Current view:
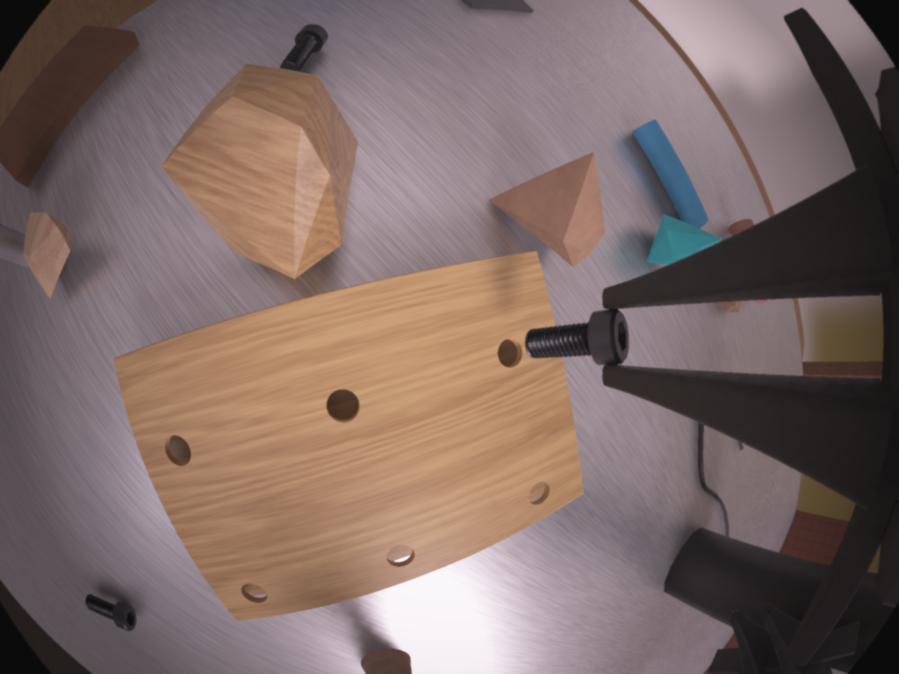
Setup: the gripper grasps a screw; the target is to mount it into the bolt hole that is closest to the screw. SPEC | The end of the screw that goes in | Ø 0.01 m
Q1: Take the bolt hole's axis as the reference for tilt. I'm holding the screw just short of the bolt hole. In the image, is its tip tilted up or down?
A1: Down

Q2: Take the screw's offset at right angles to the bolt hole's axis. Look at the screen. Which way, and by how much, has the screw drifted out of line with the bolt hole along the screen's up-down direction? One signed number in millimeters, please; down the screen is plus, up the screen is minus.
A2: -3 mm

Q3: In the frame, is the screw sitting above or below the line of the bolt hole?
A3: Above

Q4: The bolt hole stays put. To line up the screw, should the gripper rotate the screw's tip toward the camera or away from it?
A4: Rotate the tip 22° away from the camera.
